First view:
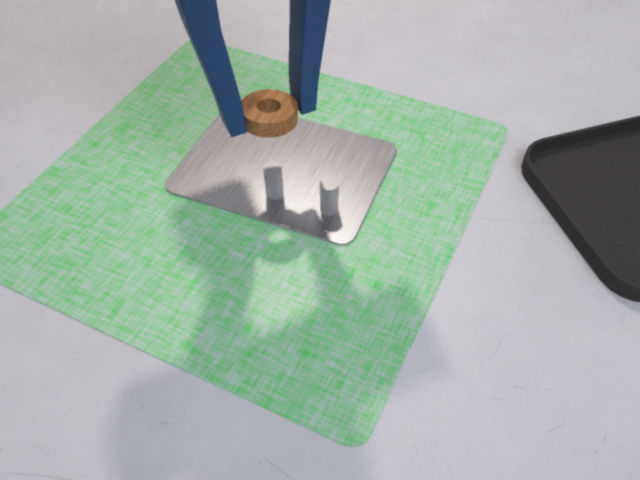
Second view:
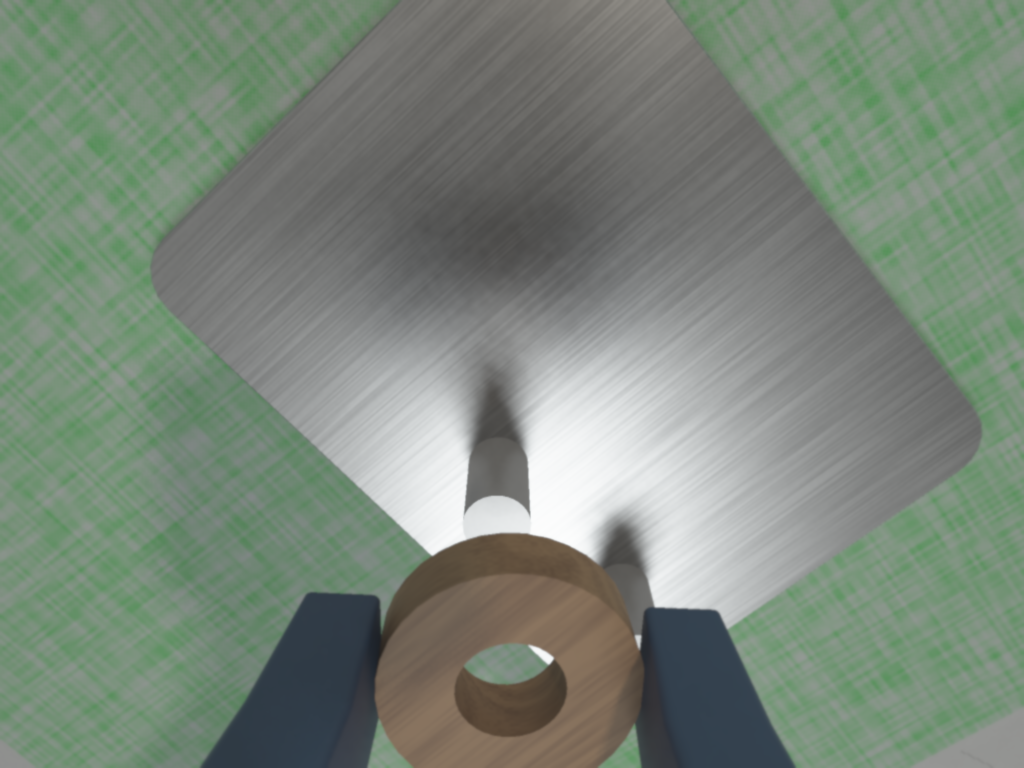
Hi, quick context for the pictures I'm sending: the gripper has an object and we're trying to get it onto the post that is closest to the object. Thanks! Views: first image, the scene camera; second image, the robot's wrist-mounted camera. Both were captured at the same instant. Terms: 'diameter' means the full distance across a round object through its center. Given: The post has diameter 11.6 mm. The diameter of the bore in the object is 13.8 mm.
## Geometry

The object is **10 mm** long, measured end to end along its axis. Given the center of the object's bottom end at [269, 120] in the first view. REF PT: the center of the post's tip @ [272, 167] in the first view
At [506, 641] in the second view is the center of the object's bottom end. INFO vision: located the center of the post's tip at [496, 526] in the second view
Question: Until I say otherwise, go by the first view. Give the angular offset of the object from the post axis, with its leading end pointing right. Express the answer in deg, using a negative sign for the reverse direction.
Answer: -2
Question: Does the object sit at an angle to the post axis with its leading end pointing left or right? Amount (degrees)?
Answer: left, 2°
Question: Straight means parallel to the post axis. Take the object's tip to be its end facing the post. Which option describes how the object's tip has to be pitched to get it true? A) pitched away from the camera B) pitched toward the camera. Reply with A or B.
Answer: A
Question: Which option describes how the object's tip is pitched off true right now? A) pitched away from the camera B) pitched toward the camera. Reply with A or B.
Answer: B
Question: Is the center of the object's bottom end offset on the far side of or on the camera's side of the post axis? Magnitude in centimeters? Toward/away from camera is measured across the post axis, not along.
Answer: far side, 0.3 cm
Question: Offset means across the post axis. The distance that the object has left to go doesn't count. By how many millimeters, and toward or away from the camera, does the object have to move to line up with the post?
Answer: 3 mm toward the camera.
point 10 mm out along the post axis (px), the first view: [271, 154]
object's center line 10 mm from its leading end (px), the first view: [268, 105]
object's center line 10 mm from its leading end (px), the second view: [510, 691]
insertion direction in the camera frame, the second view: [0.00, -0.37, 0.93]
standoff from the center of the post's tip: 3.4 cm
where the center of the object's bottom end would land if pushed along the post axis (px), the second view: [507, 512]
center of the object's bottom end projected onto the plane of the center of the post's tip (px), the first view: [273, 163]
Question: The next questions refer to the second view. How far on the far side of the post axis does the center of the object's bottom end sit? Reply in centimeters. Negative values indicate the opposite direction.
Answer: -0.3
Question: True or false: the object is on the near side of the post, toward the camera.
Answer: True
